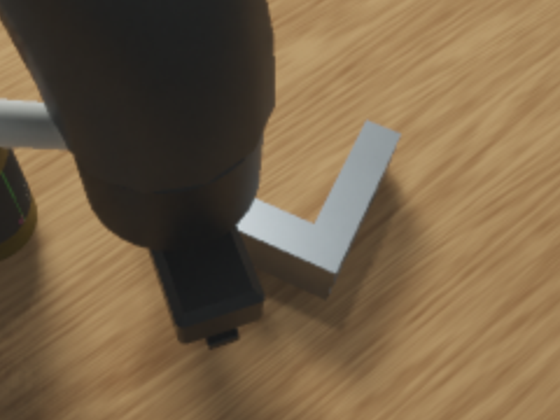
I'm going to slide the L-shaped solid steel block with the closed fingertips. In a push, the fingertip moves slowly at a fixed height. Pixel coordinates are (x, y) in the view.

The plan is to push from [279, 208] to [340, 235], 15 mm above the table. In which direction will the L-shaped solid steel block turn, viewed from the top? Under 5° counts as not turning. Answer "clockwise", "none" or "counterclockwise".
none
